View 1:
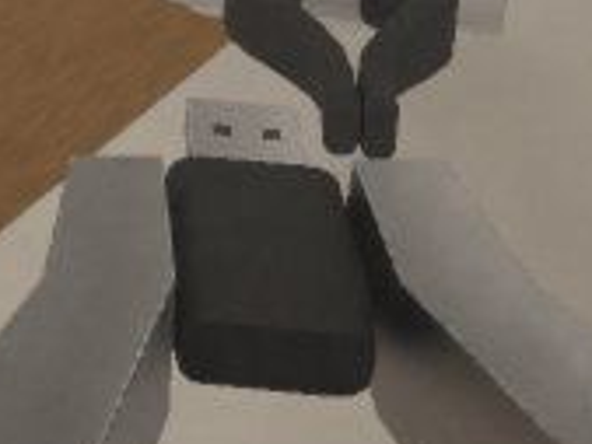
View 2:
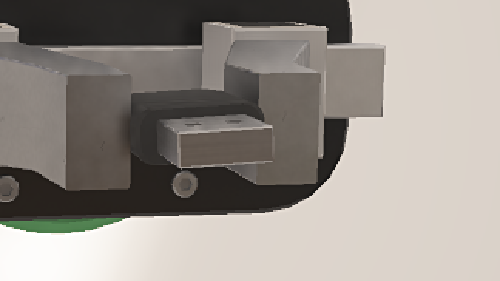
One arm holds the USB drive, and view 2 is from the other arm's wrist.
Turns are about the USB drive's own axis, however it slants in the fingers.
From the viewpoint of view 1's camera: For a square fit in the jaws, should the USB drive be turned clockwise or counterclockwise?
counterclockwise
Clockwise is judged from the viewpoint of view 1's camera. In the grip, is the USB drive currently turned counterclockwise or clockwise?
clockwise
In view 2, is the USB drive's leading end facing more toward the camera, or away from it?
toward
